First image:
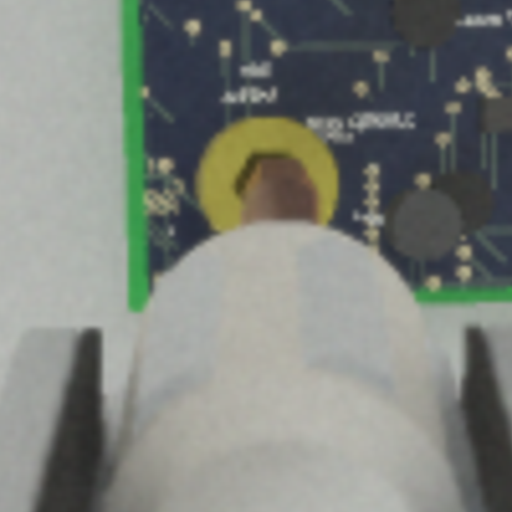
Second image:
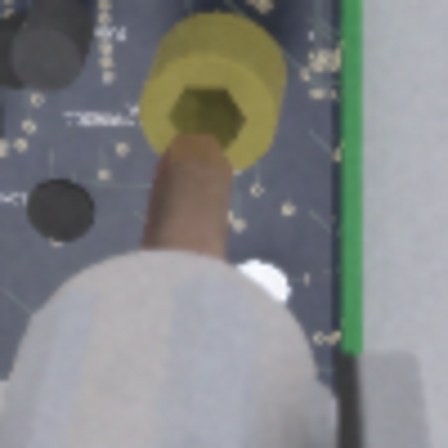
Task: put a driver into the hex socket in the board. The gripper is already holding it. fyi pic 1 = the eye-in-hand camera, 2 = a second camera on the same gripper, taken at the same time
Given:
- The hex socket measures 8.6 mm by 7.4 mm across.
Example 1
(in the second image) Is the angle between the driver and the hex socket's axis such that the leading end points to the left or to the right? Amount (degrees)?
Left, 3°
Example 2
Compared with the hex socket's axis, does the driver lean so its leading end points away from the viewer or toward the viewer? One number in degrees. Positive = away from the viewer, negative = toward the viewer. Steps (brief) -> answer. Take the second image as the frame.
If it were straight, the driver would be seen about 32° from end-on
It's seen about 18° from end-on
Its back end leans 32 - 18 = 14° toward the viewer, so its leading end points away from the viewer
So: 14
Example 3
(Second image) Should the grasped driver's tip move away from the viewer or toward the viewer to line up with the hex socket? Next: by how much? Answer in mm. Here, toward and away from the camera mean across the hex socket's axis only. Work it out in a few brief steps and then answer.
Leading end at (194, 164), hex socket at (207, 118)
Gap along the axis ≈ 9.7 mm
Pushed straight in, it lands at (207, 117)
Its miss has a component of 1.3 px toward the viewer
Scale that way ≈ 8.19 px/mm
Offset = 1.3 / 8.19 = 0.2 mm
So: Away, 0.2 mm
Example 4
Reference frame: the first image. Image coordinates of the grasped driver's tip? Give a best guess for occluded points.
(280, 189)
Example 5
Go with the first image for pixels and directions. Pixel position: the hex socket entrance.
(271, 185)
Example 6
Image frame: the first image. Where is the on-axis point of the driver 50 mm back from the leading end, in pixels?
(282, 342)
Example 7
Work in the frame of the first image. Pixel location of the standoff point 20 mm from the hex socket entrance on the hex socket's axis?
(292, 191)
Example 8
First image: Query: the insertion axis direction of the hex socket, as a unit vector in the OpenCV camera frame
[-0.12, -0.15, 0.98]
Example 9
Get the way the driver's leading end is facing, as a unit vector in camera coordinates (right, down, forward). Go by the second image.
[0.00, -0.28, 0.96]
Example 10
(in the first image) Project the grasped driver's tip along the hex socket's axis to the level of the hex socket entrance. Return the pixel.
(271, 187)
